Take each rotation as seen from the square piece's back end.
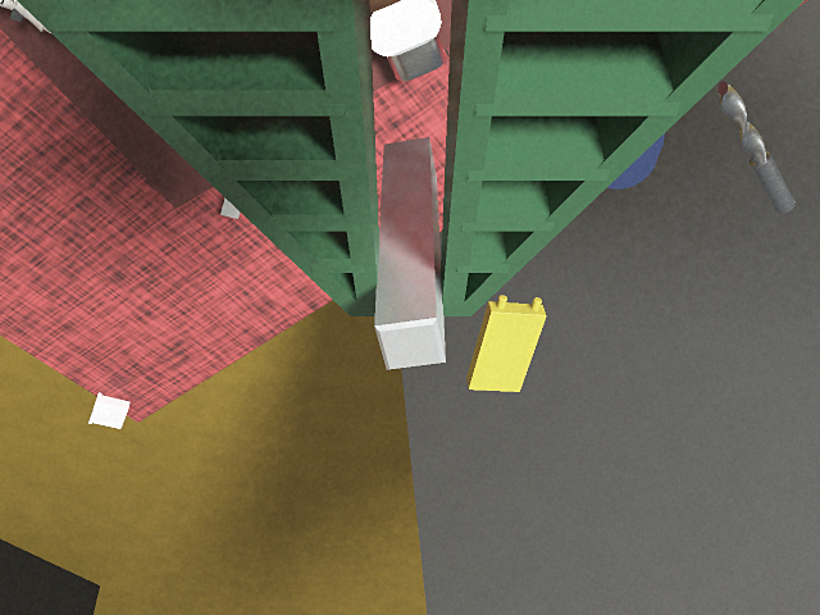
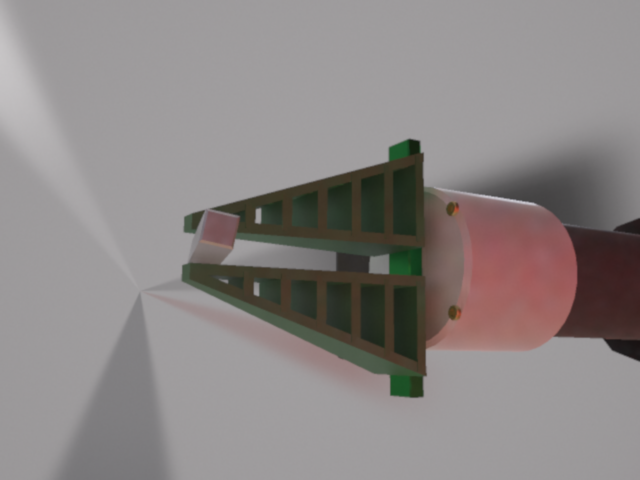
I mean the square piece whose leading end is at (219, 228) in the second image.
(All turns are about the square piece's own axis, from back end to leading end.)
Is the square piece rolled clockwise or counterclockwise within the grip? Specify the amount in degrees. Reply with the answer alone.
10° counterclockwise
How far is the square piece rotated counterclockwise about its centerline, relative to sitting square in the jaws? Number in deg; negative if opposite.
+10
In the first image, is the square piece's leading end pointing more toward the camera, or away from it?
Away
